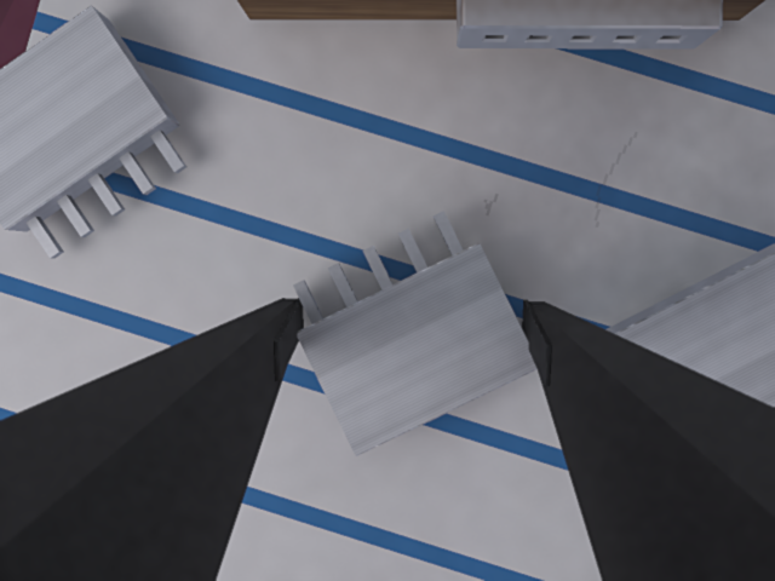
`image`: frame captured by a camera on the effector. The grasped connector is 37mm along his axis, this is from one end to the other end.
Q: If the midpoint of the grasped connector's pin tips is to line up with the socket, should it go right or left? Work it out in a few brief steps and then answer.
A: Leading end at [368, 248], socket at [582, 39]
Gap along the axis ≈ 38.3 mm
Pushed straight in, it lands at [370, 60]
Its miss has a component of 211.6 px left
Scale that way ≈ 5.2 px/mm
Offset = 211.6 / 5.2 = 40.7 mm
Answer: right

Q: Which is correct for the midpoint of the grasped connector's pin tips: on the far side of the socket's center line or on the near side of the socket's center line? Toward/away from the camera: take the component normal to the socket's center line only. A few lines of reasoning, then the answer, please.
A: Leading end at [368, 248], socket at [582, 39]
Gap along the axis ≈ 38.3 mm
Pushed straight in, it lands at [370, 60]
Its miss has a component of 17.9 px to the far side
Scale that way ≈ 1.42 px/mm
Offset = 17.9 / 1.42 = 12.6 mm
Answer: far side

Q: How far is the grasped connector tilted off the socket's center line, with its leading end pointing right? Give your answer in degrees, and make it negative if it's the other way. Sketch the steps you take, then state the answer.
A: Leading end at [368, 248]
30 mm back along its center line: [432, 379]
If it were straight, that would be at [366, 393]
The difference has a component of 65.5 px right
At about 4.84 px/mm, that's 65.5 / 4.84 = 13.5 mm
Its tail end leans asin(13.5 / 30) = 27° that way, so its leading end points left
Answer: -27
